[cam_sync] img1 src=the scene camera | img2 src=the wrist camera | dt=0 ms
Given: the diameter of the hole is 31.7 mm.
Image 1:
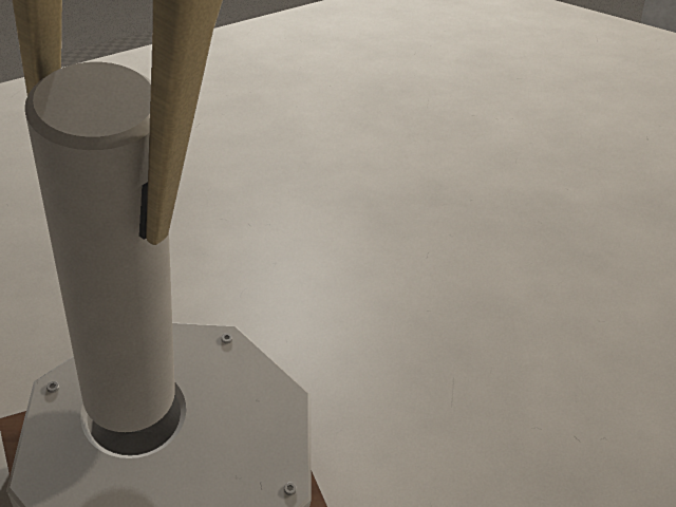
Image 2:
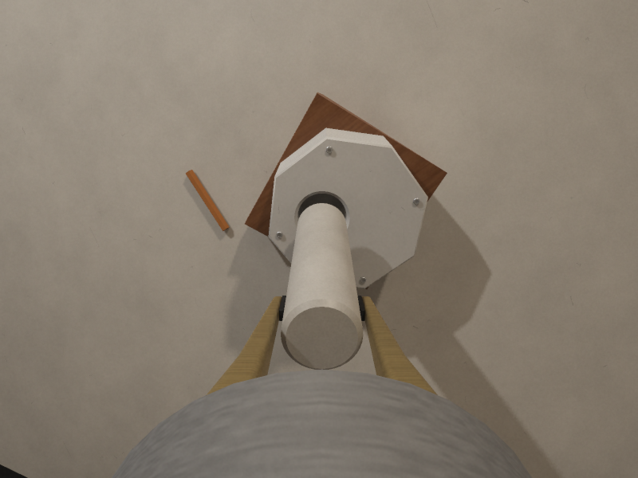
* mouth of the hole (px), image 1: (134, 411)
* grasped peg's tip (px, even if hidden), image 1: (129, 394)
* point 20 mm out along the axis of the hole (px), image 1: (130, 380)
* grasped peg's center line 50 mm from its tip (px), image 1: (119, 304)
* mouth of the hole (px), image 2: (322, 218)
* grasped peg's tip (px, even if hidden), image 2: (321, 225)
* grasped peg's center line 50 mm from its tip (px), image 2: (321, 257)
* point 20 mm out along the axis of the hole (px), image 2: (322, 228)
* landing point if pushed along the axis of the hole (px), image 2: (321, 219)
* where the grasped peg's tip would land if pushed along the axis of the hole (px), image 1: (131, 412)

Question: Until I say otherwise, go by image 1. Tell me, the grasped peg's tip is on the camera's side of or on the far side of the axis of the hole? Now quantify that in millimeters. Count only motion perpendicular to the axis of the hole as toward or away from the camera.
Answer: camera's side, 0.6 mm

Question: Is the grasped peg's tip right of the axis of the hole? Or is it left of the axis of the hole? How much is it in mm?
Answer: left, 0.9 mm

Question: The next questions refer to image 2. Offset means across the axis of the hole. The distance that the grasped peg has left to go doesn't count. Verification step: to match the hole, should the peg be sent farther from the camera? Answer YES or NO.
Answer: NO

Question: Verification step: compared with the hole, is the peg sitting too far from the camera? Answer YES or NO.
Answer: YES
